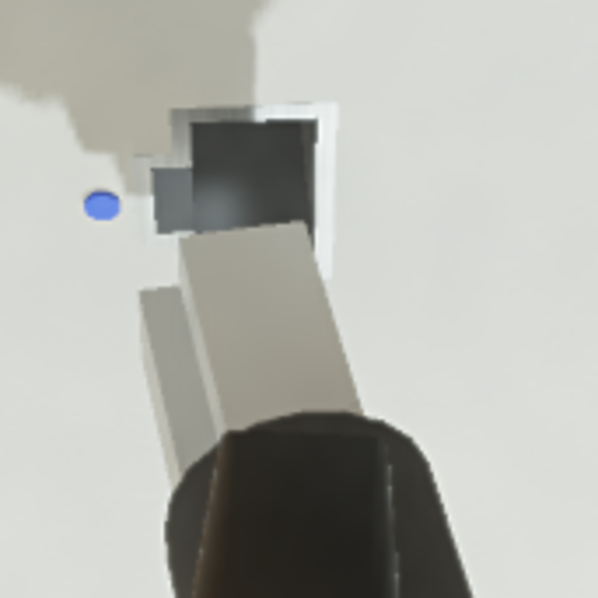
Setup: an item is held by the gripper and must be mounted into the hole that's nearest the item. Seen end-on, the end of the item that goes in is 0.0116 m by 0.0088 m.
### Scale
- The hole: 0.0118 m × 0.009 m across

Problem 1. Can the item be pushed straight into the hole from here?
No. Tilt the item's tail end 8° to the left and 6° further from the camera, pivoting on its tip. Shift the item 1 mm to the right. Then guide it straight in.
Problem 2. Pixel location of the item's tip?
(241, 309)
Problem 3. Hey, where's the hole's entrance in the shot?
(254, 197)
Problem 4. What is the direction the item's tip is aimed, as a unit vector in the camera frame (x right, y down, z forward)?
[-0.22, -0.75, 0.62]
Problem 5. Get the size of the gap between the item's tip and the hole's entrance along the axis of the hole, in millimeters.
8 mm
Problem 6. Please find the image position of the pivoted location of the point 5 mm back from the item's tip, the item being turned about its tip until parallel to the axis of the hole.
(246, 382)
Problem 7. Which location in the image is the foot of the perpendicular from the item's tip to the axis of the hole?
(263, 309)
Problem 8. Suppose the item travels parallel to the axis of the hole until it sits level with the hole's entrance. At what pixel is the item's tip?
(233, 196)
